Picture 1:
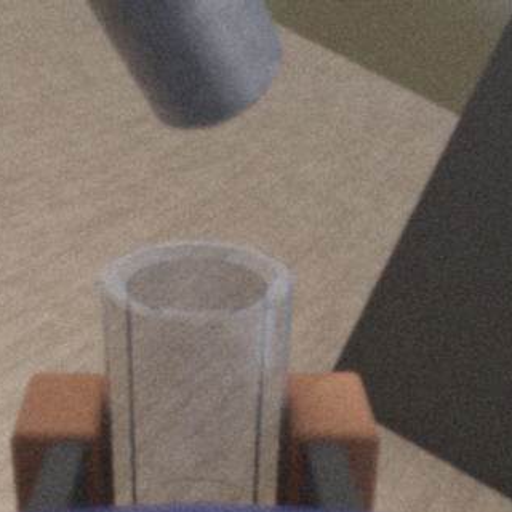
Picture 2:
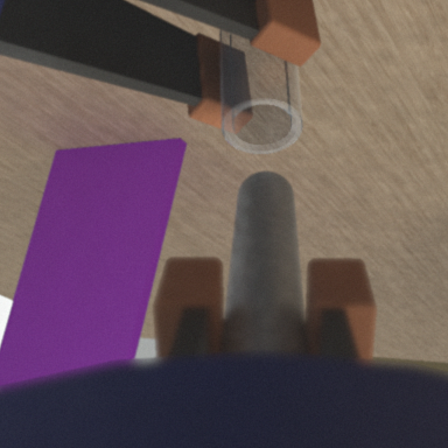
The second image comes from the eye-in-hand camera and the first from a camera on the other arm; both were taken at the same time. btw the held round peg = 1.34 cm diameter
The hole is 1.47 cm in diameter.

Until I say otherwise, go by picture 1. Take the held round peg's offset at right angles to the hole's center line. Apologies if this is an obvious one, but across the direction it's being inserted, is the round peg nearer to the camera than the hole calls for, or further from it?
further

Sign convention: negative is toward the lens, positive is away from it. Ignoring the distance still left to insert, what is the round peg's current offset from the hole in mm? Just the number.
2

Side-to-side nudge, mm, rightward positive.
-2 mm

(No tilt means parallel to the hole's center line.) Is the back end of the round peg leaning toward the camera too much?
Yes

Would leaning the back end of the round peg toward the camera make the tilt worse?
Yes

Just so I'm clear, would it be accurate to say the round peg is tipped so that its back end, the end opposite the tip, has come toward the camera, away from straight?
Yes

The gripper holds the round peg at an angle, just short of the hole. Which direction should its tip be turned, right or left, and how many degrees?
Left, 25 degrees

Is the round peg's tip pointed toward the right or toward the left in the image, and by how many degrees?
Toward the right, 25°
